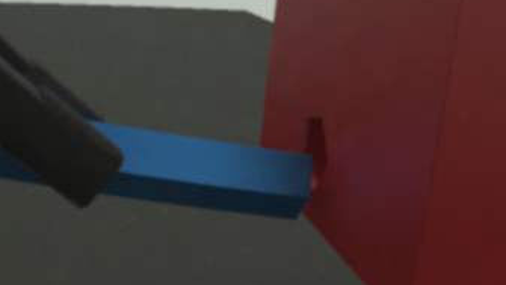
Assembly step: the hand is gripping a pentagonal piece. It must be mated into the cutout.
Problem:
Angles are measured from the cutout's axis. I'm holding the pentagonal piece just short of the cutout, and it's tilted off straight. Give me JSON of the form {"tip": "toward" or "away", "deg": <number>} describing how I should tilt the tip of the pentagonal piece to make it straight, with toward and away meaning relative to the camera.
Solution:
{"tip": "away", "deg": 3}
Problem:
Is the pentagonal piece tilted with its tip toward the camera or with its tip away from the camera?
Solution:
It's tilted 3° with its tip toward the camera.
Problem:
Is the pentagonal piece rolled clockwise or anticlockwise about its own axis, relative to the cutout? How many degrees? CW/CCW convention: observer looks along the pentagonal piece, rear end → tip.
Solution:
0 deg
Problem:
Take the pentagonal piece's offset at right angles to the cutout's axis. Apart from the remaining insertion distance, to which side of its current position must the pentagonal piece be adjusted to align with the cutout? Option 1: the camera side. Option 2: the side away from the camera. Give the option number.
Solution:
2
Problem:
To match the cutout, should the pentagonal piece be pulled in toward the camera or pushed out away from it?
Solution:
Pushed out
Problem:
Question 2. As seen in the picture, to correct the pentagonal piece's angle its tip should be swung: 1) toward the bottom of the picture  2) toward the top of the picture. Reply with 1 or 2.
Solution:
2
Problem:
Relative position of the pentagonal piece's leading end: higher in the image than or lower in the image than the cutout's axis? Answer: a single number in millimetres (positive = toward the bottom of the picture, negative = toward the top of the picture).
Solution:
8.8
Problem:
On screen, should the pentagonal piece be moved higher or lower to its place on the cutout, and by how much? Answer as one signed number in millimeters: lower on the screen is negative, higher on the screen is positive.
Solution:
+8.8 mm
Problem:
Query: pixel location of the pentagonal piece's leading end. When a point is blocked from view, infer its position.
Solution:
(302, 184)
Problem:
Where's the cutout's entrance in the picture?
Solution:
(313, 150)
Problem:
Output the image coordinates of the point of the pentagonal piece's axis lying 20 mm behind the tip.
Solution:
(225, 173)
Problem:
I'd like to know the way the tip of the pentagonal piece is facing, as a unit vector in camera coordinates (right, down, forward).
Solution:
[0.90, 0.17, 0.39]
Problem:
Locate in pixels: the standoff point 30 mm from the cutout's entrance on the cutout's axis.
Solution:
(200, 150)
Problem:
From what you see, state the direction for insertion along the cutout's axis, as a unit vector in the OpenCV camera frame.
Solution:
[0.89, 0.02, 0.46]
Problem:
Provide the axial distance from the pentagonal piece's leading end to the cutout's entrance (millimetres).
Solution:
4.3
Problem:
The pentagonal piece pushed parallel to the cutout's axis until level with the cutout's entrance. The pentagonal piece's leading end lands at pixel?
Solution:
(318, 183)
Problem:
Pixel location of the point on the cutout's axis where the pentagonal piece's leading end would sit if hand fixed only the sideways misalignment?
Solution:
(297, 150)
